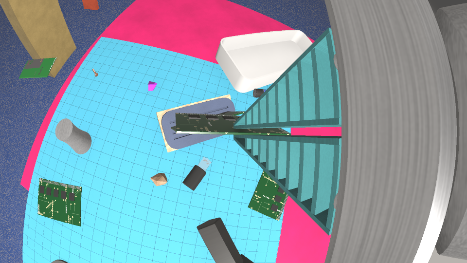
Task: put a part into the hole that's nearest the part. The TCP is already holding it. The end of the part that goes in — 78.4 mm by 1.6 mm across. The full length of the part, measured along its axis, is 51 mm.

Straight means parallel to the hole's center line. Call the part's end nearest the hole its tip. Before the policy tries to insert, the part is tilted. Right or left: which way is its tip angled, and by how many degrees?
Right, 7 degrees
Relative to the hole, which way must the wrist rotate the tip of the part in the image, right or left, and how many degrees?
Left, 7 degrees
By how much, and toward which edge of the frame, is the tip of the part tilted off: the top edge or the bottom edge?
12° toward the top edge
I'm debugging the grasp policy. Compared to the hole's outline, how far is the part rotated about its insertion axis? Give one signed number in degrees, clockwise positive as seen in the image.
16°
